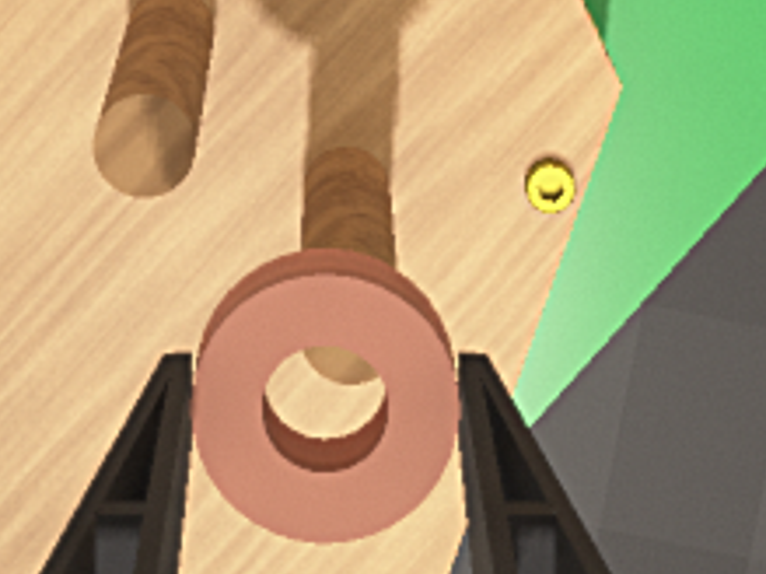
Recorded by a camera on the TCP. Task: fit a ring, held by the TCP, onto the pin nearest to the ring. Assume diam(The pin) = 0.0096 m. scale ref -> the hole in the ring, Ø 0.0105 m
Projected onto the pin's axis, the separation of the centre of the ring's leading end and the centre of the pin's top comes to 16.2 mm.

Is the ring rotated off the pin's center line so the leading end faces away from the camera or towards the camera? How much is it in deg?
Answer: 0.2° towards
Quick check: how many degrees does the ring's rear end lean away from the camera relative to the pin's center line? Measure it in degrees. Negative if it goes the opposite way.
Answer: 0.2
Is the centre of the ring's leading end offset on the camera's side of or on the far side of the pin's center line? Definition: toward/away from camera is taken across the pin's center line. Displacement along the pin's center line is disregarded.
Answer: Camera's side
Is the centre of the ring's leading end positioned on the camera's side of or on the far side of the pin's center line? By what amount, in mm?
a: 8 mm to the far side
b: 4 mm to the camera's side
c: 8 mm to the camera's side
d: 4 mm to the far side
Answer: b
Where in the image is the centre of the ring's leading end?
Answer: (325, 376)
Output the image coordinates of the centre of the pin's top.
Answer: (350, 333)
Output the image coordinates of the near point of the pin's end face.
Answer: (349, 281)
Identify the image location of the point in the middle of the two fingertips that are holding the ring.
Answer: (325, 395)
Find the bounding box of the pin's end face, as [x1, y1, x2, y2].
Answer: [299, 281, 402, 384]
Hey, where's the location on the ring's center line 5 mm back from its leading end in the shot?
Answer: (325, 406)
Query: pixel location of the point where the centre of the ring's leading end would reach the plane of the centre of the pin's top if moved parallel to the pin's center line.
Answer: (324, 293)
